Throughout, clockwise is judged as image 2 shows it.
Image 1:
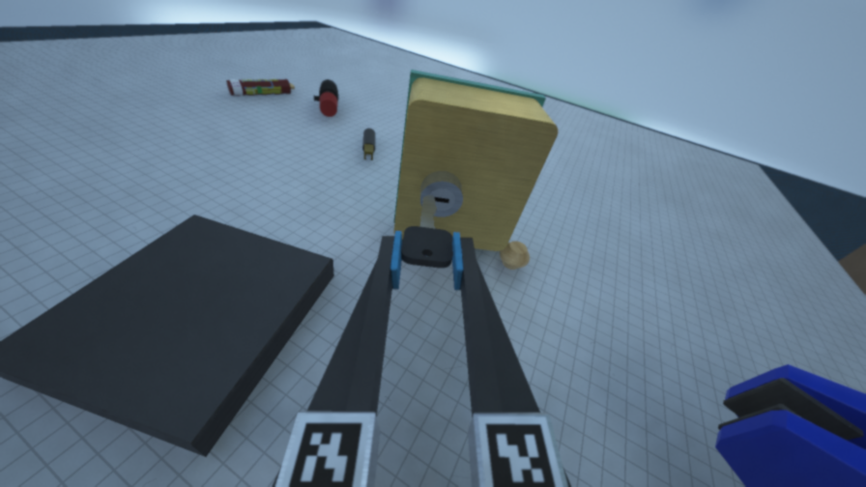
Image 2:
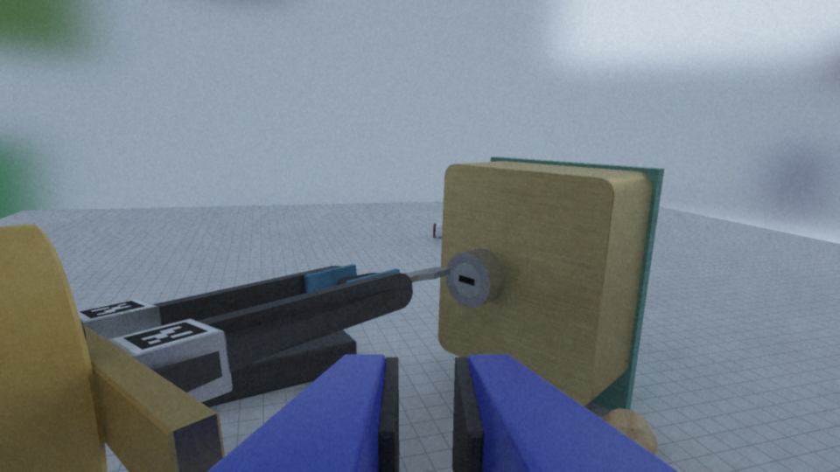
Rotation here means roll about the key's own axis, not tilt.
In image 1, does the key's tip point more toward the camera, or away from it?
Away
